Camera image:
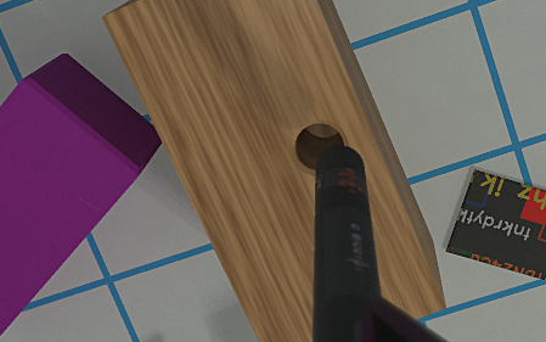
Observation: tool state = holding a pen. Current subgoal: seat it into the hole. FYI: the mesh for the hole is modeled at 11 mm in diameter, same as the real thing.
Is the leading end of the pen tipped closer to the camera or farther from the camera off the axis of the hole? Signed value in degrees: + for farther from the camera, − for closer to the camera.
-1
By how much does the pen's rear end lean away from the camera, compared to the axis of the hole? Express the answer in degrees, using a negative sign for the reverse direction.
1
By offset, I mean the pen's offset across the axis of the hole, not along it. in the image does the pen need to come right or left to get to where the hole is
left
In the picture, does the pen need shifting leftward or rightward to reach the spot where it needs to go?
It needs shifting leftward.
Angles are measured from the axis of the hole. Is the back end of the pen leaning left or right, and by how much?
Right, 2°
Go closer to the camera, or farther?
Closer.
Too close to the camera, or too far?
Too far.
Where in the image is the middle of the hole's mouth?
(319, 148)
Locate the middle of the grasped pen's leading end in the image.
(339, 167)
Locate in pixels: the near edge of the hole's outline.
(321, 124)
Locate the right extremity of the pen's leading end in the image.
(359, 169)
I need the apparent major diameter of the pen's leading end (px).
39 px
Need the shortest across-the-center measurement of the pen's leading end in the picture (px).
37 px
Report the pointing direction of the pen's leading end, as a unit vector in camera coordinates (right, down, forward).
[0.00, -0.32, 0.95]
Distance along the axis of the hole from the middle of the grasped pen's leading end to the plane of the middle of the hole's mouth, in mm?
8.9 mm
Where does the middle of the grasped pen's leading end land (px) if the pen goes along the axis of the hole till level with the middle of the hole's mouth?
(340, 156)
